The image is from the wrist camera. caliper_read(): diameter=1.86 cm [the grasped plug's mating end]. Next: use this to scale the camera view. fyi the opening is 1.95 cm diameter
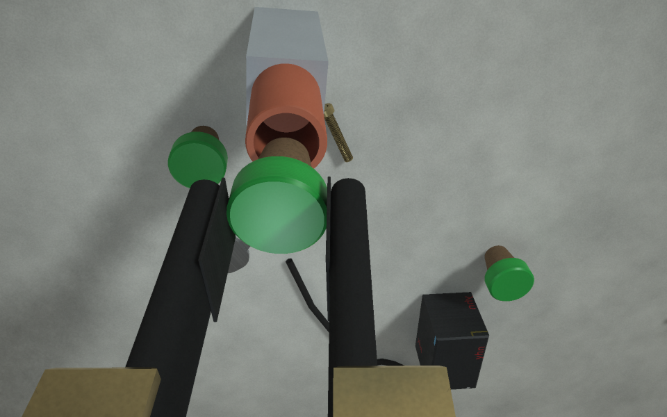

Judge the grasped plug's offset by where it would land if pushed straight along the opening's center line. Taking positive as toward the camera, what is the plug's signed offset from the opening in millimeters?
-3.7 mm
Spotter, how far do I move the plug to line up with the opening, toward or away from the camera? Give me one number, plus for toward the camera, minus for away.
+3.7 mm
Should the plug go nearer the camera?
Yes
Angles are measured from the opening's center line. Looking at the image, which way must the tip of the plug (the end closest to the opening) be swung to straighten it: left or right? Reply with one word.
left
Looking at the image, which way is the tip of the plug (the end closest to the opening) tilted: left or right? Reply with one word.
right
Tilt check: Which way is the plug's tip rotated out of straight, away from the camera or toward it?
The tip is rotated 5° toward the camera.
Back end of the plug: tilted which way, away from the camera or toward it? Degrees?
Away from the camera, 5°
